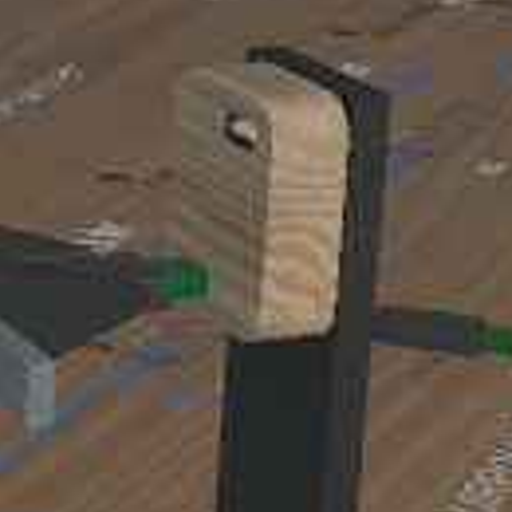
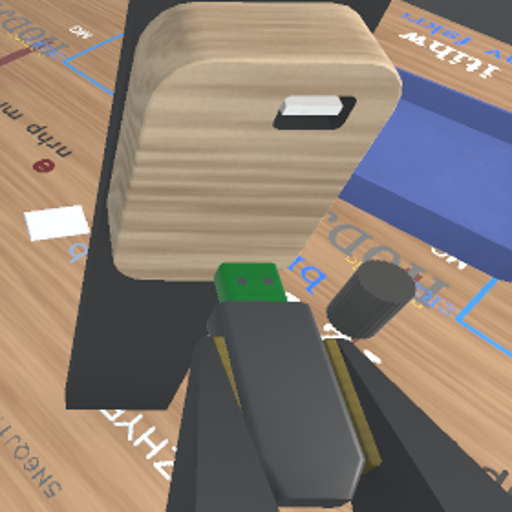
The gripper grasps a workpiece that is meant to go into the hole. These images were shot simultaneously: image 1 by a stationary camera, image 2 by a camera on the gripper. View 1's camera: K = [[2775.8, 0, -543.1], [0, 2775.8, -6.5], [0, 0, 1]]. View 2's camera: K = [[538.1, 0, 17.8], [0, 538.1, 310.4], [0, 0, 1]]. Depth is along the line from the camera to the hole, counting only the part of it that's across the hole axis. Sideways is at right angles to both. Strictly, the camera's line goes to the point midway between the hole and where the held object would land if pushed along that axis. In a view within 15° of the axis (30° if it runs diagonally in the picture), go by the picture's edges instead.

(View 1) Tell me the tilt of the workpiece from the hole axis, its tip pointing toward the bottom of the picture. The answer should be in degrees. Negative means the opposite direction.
0

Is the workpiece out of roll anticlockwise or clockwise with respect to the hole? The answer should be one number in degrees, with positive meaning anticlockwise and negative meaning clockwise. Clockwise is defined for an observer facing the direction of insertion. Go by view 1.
0

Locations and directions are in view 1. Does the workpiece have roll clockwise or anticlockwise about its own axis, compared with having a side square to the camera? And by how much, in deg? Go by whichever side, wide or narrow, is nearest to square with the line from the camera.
Hard to tell from this view: somewhere between 49 deg clockwise and 16 deg clockwise. A closer look or another angle would help.

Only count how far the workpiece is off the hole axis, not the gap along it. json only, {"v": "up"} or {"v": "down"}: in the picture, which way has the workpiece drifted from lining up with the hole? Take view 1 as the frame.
{"v": "down"}

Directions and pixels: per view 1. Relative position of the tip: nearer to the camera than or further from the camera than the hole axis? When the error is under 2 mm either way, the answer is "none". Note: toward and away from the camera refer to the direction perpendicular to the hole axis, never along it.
further
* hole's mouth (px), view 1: (240, 131)
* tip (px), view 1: (195, 275)
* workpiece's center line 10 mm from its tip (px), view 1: (155, 279)
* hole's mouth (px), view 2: (313, 113)
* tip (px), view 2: (244, 271)
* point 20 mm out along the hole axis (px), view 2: (353, 194)
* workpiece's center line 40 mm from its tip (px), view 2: (295, 450)
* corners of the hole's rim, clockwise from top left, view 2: (285, 95), (360, 96), (340, 130), (269, 129)
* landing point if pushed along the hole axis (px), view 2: (236, 244)
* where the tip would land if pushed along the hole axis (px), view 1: (225, 273)

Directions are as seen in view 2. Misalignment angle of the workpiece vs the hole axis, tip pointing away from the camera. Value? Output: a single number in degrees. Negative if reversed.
0

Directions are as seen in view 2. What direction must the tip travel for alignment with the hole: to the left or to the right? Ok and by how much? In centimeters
right, 2.04 cm

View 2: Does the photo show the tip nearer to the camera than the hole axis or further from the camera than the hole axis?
further

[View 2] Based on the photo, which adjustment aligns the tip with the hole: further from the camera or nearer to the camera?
nearer
